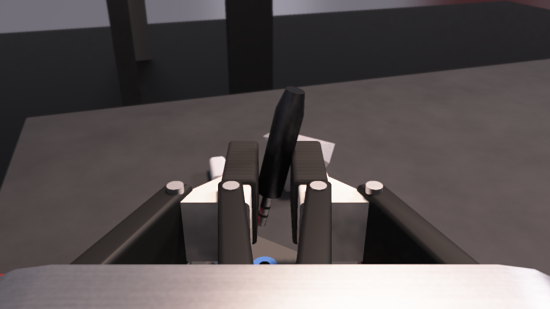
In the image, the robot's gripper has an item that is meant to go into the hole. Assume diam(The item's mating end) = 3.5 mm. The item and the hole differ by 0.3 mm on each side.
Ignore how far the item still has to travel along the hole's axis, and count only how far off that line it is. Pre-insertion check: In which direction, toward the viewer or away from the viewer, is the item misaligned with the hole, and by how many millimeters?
Away from the viewer, 1 mm
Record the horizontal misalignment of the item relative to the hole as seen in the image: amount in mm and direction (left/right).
1 mm left
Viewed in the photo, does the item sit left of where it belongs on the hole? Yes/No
Yes
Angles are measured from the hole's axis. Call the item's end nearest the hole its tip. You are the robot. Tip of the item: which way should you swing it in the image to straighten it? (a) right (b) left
a
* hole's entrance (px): [264, 264]
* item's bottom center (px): [260, 224]
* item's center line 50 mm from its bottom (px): [294, 91]
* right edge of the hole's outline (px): [270, 264]
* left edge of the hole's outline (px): [259, 264]
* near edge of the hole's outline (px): [264, 268]
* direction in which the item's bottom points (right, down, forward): [-0.22, 0.87, 0.44]
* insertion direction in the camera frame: [0.00, 0.89, 0.45]
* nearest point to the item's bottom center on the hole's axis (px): [264, 226]
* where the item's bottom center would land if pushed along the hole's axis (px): [261, 262]
